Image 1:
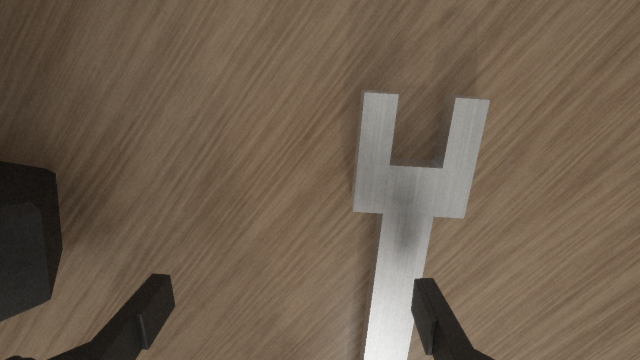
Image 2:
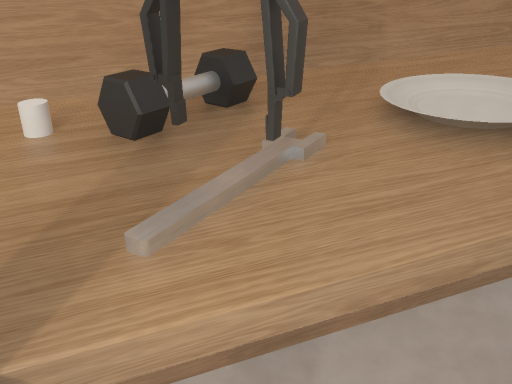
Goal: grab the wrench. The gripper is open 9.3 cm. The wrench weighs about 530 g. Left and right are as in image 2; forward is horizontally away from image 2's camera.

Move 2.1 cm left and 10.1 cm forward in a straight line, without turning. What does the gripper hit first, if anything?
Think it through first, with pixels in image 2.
Path of the gripper's tip: (224, 130) to (210, 100)
Height above the table: 2.8 cm to 2.8 cm
After 5.0 cm, a finger hits the dumbbell at (170, 105).
Answer: The dumbbell
